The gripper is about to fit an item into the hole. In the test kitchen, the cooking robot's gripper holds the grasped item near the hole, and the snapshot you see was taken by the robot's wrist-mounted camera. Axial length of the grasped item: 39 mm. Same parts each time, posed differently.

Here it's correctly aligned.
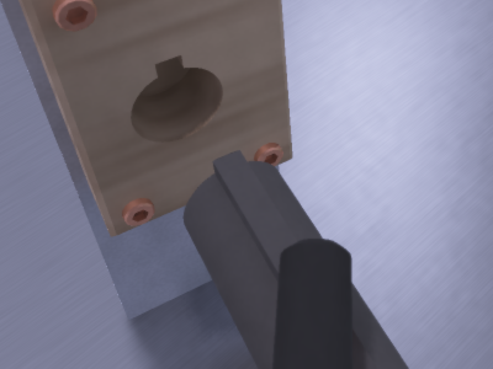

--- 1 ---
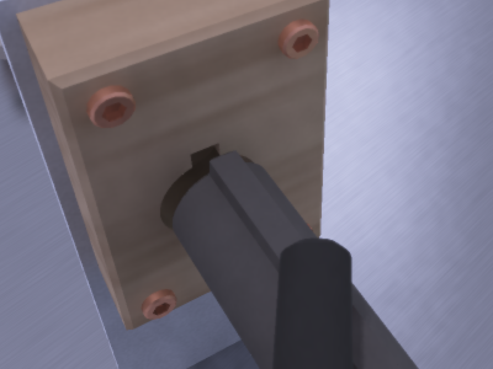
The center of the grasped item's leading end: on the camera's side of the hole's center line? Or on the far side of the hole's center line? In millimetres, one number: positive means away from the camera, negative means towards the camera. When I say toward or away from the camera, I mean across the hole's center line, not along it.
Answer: -2
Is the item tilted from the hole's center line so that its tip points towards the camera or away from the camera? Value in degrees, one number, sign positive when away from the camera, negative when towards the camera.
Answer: -2.2
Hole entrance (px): [210, 194]
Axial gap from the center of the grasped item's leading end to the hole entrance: 3 mm

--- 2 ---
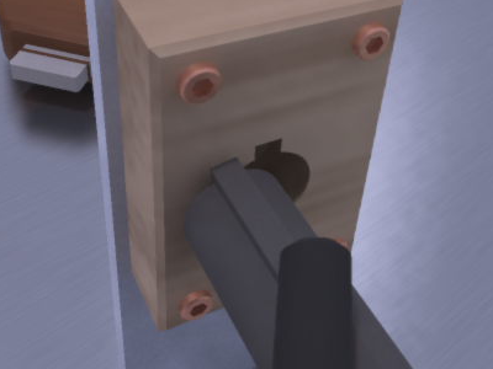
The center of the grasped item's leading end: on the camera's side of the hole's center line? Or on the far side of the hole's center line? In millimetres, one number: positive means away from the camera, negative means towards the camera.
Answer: -2
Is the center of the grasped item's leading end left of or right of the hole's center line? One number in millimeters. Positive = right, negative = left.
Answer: -5
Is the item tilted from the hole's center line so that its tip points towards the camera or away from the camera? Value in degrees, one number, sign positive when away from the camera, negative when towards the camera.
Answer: 2.0
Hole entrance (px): [264, 192]
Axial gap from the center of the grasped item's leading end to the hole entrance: 0 mm

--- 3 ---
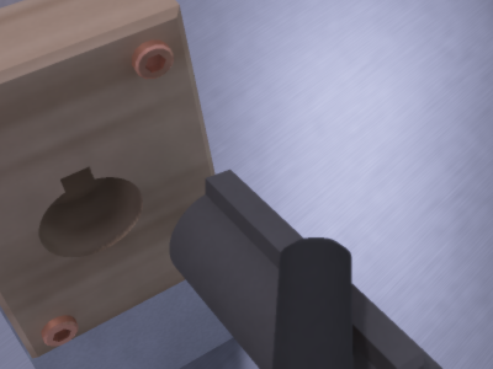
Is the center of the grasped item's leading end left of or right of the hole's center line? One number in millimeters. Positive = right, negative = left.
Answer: 14
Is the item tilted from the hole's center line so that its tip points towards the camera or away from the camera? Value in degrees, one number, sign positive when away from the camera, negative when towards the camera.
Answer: 5.7
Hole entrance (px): [92, 218]
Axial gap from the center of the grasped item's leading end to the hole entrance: 12 mm

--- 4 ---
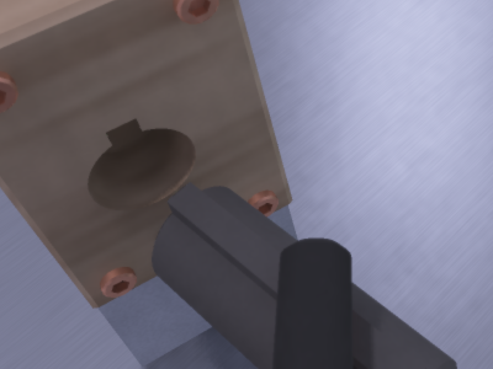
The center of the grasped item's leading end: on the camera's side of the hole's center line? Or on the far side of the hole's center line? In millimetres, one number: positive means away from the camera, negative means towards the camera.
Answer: 6
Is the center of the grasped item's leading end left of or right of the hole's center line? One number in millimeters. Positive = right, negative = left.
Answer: 2
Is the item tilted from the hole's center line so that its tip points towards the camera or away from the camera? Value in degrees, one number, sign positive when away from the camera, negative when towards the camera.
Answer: 0.7
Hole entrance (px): [143, 170]
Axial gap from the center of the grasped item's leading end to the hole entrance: 8 mm

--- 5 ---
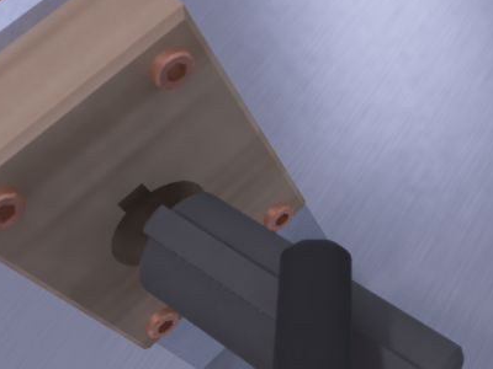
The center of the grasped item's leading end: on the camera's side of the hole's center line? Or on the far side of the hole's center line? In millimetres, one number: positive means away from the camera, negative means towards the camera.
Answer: -3
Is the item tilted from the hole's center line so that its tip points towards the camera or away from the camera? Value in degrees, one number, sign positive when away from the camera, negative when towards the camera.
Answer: -3.7
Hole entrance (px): [160, 224]
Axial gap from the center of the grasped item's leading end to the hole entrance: 6 mm

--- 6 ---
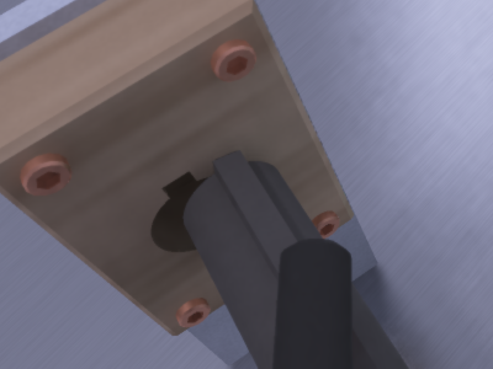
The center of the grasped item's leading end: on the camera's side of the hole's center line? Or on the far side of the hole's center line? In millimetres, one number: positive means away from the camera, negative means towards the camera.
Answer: -1
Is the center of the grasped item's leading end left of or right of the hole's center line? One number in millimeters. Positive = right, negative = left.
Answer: 5
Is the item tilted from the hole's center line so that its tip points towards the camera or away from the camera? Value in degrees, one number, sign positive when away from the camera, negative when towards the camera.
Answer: 0.4
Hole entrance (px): [203, 214]
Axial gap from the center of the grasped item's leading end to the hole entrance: 0 mm

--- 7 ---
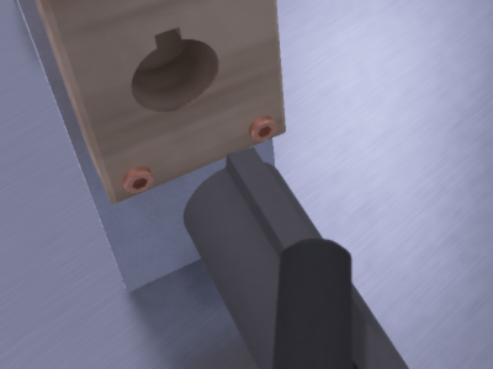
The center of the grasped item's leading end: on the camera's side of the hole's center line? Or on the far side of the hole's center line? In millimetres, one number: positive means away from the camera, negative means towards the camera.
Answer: -2
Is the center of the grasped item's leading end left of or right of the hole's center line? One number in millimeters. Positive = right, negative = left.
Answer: -2
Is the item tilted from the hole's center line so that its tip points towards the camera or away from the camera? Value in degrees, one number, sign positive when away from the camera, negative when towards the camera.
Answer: 0.0
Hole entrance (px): [176, 76]
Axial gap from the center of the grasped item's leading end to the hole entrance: 28 mm
